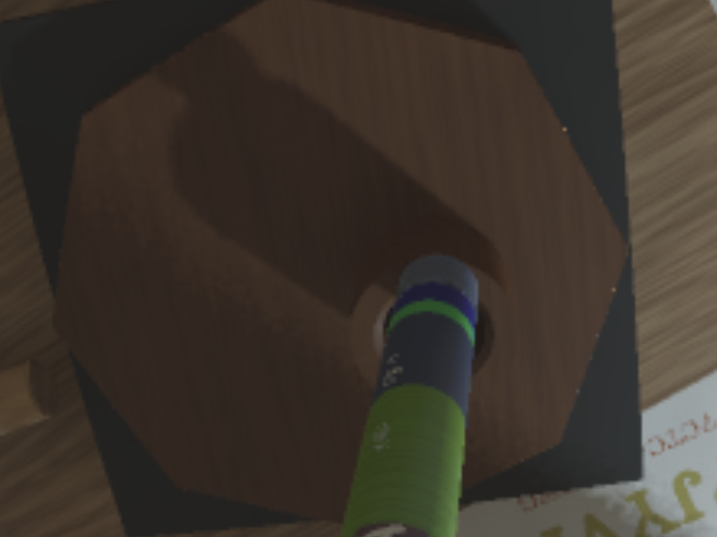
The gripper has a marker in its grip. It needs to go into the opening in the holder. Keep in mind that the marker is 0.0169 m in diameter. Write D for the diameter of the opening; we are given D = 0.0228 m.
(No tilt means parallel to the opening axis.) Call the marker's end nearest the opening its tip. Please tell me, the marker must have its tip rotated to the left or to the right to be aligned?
To the left.
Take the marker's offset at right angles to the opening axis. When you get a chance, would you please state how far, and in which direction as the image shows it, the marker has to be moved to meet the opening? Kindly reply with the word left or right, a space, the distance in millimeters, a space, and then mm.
left 1.6 mm
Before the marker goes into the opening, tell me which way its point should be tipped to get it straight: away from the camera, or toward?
Away
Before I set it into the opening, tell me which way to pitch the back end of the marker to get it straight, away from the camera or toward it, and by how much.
Toward the camera by 4°
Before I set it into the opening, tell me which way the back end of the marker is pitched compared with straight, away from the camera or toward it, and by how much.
Away from the camera by 4°
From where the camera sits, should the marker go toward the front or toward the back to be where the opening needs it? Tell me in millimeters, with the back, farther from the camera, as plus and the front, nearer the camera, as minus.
+12.8 mm
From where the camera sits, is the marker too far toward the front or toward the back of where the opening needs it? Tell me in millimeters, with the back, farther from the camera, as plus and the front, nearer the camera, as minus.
-12.8 mm
